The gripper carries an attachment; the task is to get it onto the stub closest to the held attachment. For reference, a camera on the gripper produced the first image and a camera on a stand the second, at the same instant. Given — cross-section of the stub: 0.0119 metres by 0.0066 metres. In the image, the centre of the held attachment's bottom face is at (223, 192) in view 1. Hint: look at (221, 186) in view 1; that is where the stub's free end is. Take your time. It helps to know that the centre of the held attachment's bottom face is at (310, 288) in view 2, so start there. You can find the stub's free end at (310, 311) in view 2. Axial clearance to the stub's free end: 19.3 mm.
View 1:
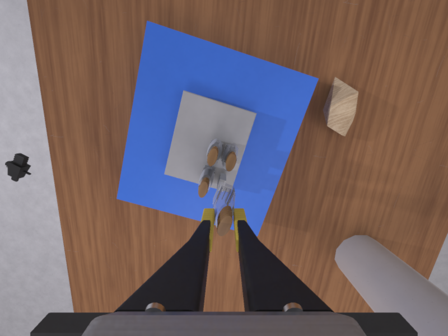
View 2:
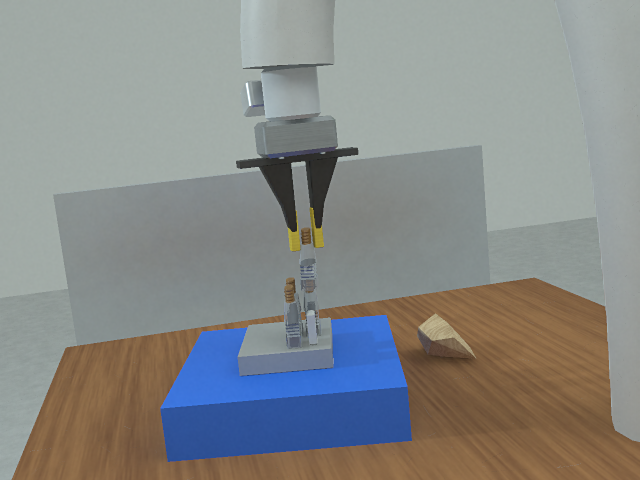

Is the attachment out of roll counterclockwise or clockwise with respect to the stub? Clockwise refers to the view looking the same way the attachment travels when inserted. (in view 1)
clockwise
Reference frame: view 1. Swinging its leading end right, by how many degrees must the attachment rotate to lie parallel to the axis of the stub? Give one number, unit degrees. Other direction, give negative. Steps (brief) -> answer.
Leading end at (223, 192)
50 mm back along its center line: (224, 225)
If it were straight, that would be at (223, 223)
The difference has a component of 1.7 px right
At about 1.67 px/mm, that's 1.7 / 1.67 = 1.0 mm
Its tail end leans asin(1.0 / 50) = 1° that way, so its leading end points left
Final answer: 1
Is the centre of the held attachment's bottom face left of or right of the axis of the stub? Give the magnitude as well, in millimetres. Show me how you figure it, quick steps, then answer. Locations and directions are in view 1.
Leading end at (223, 192), stub at (221, 186)
Gap along the axis ≈ 19.3 mm
Pushed straight on, it lands at (223, 185)
Its miss has a component of 2.1 px right
Scale that way ≈ 1.03 px/mm
Offset = 2.1 / 1.03 = 2.0 mm
Final answer: right, 2.0 mm
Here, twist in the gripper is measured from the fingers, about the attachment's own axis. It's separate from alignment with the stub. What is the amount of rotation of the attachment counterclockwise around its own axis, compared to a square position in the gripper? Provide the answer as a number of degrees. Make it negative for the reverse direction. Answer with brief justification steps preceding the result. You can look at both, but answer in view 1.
Across its leading end, its midline runs from (216, 190) to (230, 195)
Square in the fingers, that would run from (216, 192) to (230, 192)
So it's rolled about 23° clockwise
Final answer: -23
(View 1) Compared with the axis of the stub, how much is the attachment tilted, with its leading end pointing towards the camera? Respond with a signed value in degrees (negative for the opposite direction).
1
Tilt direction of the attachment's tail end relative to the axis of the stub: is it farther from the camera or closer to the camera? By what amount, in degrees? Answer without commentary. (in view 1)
farther, 1°
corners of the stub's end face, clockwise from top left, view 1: (220, 179), (226, 181), (222, 192), (216, 190)
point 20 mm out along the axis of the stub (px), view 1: (221, 193)
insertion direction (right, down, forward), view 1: [0.00, -0.23, 0.97]
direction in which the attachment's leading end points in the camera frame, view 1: [-0.02, -0.26, 0.97]
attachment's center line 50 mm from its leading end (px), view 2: (305, 229)
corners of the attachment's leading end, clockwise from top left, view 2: (304, 286), (318, 285), (316, 291), (301, 291)
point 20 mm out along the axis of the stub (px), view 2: (307, 288)
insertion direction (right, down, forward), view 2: [0.10, 0.98, 0.17]
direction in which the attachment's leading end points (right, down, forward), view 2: [0.07, 0.98, 0.19]
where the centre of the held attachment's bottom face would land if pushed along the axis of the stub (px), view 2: (312, 311)
